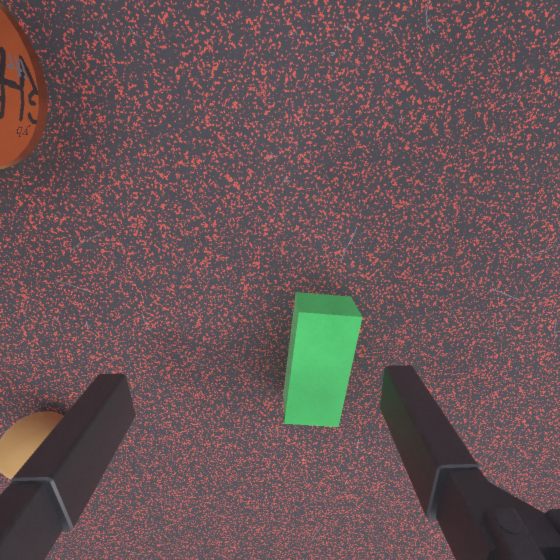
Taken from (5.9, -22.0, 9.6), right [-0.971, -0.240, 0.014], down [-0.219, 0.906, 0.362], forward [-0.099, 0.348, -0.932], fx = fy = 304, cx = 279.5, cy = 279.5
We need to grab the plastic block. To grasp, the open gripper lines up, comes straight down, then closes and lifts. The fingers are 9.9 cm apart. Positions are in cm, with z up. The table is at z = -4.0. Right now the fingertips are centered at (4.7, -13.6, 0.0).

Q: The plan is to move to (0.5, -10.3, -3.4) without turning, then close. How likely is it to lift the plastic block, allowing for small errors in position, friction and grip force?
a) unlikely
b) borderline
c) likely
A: c
